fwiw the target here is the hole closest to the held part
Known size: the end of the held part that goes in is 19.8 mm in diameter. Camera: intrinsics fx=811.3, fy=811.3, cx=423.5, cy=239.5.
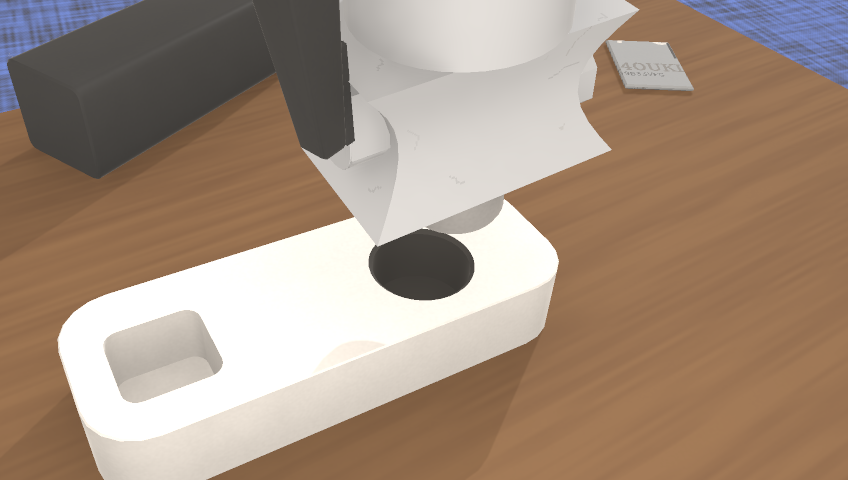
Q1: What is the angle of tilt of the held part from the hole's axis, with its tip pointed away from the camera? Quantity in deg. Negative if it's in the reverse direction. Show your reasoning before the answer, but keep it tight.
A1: If it were straight, the held part would be seen about 52° from end-on
It's seen about 48° from end-on
Its tail end leans 52 - 48 = 4° nearer to the camera, so its tip points further from the camera
=> 4

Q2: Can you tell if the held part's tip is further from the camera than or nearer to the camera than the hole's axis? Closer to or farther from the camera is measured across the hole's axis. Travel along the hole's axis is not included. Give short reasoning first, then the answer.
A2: Tip at [454, 201], hole at [421, 262]
Gap along the axis ≈ 15.6 mm
Pushed straight in, it lands at [447, 259]
Its miss has a component of 6.2 px further from the camera
Scale that way ≈ 3.15 px/mm
Offset = 6.2 / 3.15 = 2.0 mm
=> further

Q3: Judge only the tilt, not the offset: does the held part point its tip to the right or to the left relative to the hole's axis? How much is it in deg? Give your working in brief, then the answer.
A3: Tip at [454, 201]
30 mm back along its center line: [457, 74]
If it were straight, that would be at [468, 67]
The difference has a component of 10.6 px to the left
At about 5.69 px/mm, that's 10.6 / 5.69 = 1.9 mm
Its tail end leans asin(1.9 / 30) = 4° that way, so its tip points to the right
=> 4° right
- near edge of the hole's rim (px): [417, 297]
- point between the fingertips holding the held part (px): [445, 64]
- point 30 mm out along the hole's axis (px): [430, 144]
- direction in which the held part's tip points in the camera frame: [0.01, 0.71, 0.71]
